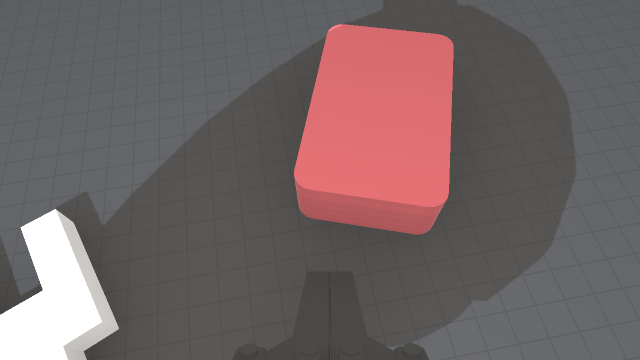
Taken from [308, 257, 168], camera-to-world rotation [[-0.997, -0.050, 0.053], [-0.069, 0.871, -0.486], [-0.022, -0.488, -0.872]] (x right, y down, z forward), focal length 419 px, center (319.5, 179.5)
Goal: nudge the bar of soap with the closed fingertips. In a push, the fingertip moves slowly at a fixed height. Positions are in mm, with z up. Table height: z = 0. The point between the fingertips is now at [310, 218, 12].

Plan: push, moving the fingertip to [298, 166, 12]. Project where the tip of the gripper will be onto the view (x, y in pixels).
[364, 173]

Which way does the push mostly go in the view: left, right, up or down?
up

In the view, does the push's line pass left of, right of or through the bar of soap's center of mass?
Through it

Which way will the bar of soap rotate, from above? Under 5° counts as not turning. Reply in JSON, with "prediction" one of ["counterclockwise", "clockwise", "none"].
{"prediction": "none"}

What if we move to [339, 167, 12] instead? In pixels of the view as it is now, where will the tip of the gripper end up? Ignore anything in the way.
[271, 171]
